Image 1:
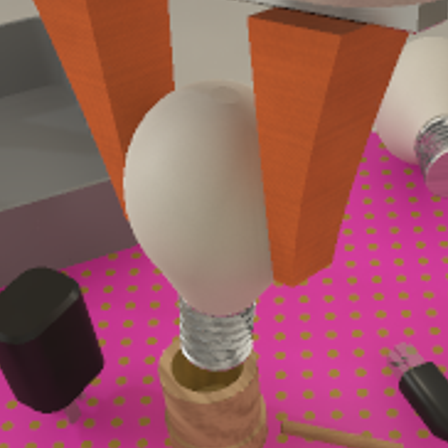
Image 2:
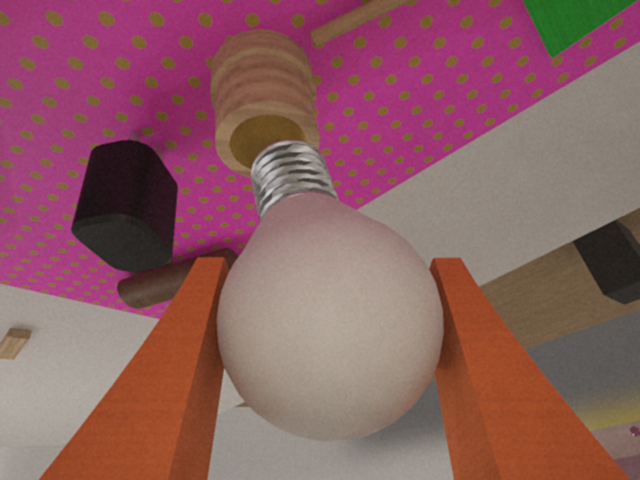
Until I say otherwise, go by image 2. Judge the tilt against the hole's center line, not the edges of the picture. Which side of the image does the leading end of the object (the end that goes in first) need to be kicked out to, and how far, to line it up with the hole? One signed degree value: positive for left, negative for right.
-6°
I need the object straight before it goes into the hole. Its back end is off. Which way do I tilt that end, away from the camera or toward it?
Away from the camera.
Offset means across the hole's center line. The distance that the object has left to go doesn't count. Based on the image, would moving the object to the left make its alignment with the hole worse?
No
